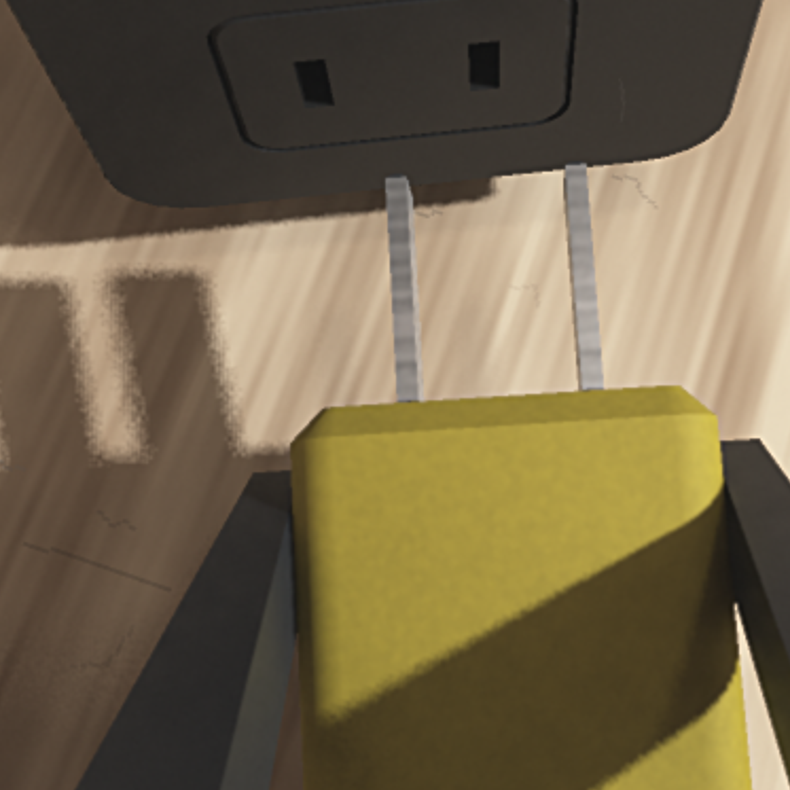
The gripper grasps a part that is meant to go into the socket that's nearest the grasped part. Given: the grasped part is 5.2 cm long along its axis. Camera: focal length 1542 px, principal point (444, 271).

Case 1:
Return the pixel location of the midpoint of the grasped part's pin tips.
(486, 177)

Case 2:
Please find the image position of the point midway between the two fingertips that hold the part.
(507, 491)

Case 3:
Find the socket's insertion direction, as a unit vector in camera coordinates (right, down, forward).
[-0.10, -0.92, 0.37]

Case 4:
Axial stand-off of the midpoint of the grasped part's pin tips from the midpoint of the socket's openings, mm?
8.8 mm

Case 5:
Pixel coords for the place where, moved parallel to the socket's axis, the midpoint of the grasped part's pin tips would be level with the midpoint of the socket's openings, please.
(473, 72)

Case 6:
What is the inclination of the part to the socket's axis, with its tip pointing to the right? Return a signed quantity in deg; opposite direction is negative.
+3

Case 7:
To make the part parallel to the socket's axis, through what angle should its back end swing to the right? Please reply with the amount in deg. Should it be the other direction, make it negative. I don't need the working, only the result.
+3

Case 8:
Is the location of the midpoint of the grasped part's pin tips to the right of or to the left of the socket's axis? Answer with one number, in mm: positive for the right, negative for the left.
+5.5

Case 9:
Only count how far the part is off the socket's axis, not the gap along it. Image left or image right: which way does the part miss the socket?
Image right

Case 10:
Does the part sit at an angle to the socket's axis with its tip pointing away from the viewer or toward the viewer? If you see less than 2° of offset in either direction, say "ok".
toward

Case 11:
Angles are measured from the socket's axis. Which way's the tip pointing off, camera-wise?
Toward the camera.

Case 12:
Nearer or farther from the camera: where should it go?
nearer

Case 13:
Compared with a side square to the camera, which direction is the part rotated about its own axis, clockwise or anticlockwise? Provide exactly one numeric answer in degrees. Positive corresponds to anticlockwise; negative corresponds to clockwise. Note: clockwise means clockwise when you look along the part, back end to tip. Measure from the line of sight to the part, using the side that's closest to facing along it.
+1
